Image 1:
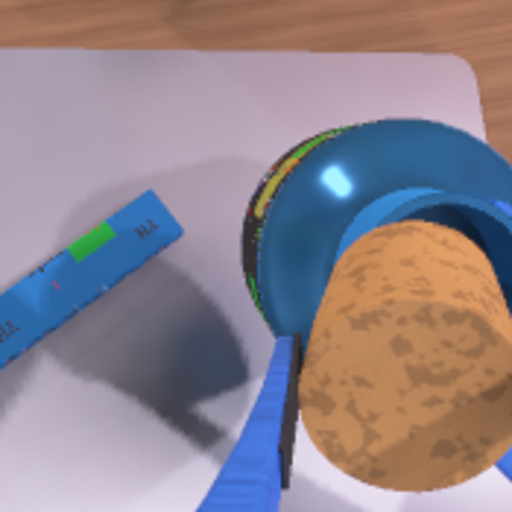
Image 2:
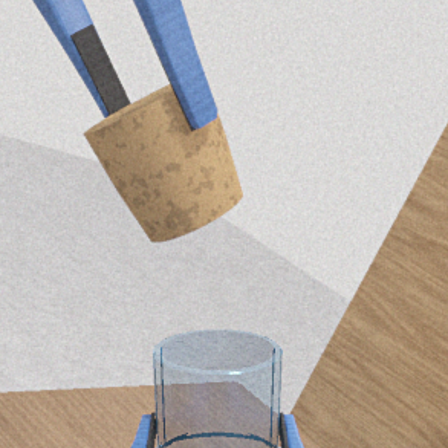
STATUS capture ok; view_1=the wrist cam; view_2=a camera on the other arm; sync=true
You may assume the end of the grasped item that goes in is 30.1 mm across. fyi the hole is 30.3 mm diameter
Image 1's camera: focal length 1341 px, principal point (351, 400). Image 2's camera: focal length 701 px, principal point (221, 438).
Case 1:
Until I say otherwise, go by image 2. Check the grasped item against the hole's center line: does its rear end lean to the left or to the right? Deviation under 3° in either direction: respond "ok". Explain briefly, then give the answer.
Leading end at (195, 216)
20 mm back along its center line: (160, 140)
If it were straight, that would be at (194, 131)
The difference has a component of 34.2 px to the left
At about 4.11 px/mm, that's 34.2 / 4.11 = 8.3 mm
Its rear end leans asin(8.3 / 20) = 25° that way, so its leading end points to the right
Answer: Left
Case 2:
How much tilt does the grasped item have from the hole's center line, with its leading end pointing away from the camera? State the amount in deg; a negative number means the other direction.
+5
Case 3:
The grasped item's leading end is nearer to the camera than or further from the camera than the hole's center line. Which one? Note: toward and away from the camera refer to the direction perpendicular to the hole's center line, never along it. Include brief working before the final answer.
Image 2: leading end at (195, 216), hole at (217, 349)
Image 1: leading end at (412, 298), hole at (447, 287)
Let g be the gap along the axis, d the offset away from image 2's camera, and s the offset to the right in image 2
s ≈ -5.3 mm
In image 2 it looks 33.9 mm out along the axis: 0.94 g + 0.34 d + 0.01 s = 33.9
In image 1 it looks -4.3 mm out along the axis: 0.22 g - 0.97 d + 0.13 s = -4.3
Solving: g = 32.1 mm, d = 11.0 mm
Answer: Further
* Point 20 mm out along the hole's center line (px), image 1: (472, 298)
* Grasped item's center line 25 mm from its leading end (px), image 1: (412, 383)
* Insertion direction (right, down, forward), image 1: [-0.13, -0.17, 0.98]
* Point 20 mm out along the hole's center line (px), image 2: (217, 273)
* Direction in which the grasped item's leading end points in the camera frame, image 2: [0.41, 0.77, 0.49]
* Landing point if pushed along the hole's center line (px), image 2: (197, 335)
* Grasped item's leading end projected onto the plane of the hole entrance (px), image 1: (381, 280)
